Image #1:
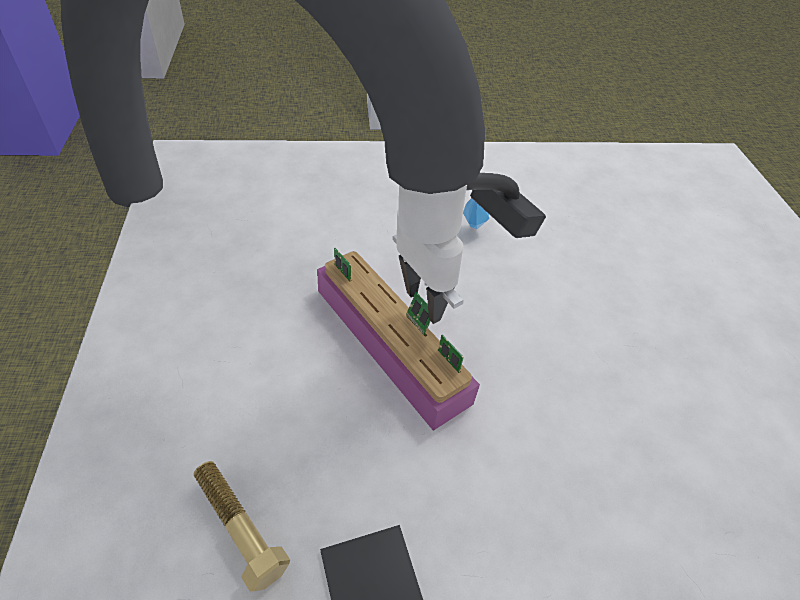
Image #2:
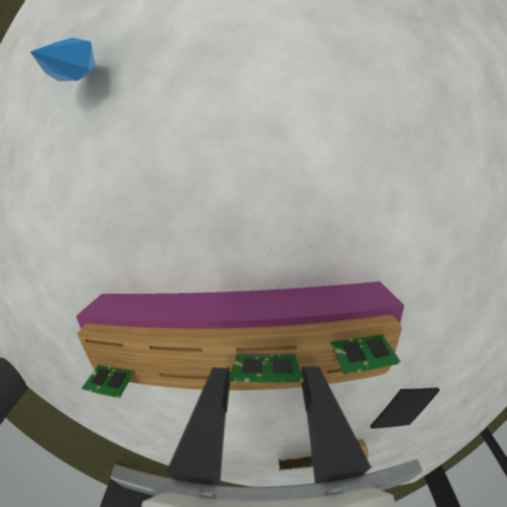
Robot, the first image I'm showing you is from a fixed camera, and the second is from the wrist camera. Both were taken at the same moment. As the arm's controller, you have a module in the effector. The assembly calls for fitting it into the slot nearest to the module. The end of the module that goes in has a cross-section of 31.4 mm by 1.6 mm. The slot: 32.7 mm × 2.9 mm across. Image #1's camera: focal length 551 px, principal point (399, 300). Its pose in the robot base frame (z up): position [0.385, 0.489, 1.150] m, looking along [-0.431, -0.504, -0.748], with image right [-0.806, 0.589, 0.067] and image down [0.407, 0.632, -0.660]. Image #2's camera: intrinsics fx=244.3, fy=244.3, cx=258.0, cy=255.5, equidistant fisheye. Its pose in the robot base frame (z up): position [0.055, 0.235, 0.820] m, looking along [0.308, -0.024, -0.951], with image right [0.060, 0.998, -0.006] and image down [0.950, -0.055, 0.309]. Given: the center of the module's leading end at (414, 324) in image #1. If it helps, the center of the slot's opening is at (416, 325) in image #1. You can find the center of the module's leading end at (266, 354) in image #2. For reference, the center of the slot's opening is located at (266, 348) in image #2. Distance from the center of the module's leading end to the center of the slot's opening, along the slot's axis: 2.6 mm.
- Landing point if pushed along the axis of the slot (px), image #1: (414, 326)
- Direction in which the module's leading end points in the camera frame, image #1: [-0.32, 0.76, 0.57]

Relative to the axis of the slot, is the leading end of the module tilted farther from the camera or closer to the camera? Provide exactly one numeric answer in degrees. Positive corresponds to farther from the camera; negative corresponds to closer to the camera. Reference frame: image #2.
19

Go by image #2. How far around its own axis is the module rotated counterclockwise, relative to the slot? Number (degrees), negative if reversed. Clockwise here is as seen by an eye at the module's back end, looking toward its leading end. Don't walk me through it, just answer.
-3
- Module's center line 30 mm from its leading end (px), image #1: (425, 302)
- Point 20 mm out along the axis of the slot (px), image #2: (267, 375)
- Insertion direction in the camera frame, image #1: [-0.07, 0.66, 0.75]
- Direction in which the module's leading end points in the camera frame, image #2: [0.03, 0.01, 1.00]
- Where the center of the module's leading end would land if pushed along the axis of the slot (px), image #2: (266, 351)

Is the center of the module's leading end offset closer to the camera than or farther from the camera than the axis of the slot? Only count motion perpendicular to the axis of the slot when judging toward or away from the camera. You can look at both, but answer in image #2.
Farther

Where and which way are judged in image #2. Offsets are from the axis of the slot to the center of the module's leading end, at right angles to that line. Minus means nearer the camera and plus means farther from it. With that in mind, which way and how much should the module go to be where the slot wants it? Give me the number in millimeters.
-2 mm
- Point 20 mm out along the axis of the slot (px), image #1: (418, 312)
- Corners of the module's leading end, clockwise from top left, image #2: (236, 352), (295, 353), (295, 356), (236, 355)
